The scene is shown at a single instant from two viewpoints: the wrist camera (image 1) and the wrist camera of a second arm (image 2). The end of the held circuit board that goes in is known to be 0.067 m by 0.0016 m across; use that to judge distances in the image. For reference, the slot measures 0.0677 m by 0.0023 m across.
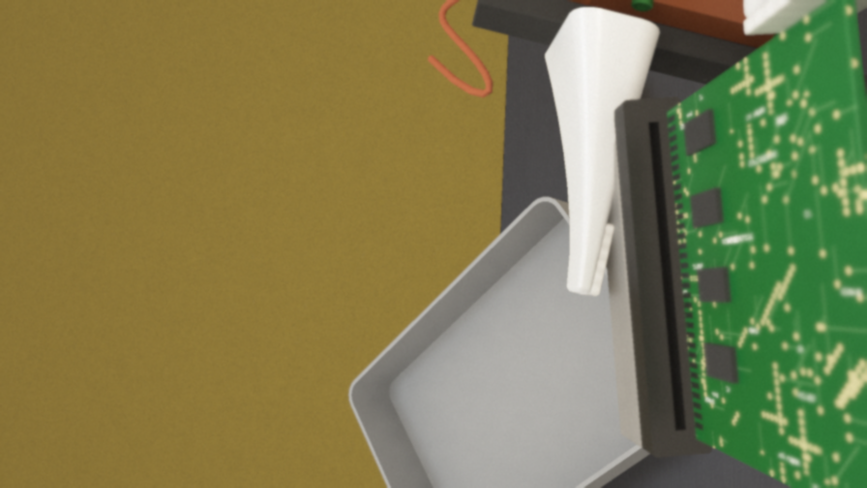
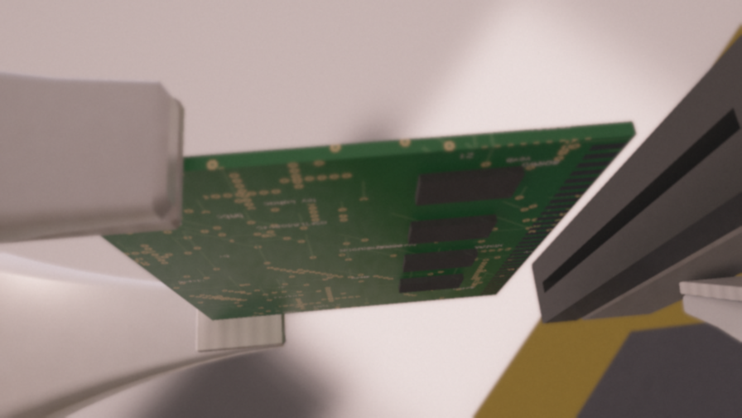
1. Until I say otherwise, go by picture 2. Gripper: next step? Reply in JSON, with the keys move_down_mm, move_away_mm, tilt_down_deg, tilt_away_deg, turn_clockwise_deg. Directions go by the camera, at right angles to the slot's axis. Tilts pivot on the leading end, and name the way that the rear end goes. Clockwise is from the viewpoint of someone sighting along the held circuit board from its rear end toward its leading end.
{"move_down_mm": 0.0, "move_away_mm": 0.0, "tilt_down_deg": 0, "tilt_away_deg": 0, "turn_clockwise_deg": 0}
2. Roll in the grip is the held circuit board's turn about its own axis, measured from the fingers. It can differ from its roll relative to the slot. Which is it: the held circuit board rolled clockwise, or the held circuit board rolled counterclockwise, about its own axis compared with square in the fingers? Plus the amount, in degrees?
0°
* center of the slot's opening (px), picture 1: (666, 274)
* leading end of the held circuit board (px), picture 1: (684, 272)
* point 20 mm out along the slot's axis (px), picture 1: (706, 271)
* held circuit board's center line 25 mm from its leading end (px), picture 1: (744, 268)
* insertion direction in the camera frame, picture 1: [-0.04, 0.06, 1.00]
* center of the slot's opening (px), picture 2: (605, 233)
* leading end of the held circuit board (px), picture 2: (541, 238)
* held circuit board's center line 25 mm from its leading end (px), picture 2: (375, 253)
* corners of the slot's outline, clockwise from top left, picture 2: (542, 281), (729, 110), (737, 131), (545, 292)
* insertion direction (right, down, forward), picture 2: [1.00, -0.08, 0.03]
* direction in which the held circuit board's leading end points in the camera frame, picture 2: [1.00, -0.08, 0.03]
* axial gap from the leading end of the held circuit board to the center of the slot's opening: 9.7 mm
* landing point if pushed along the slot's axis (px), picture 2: (605, 233)
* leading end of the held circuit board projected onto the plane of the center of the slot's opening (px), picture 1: (666, 274)
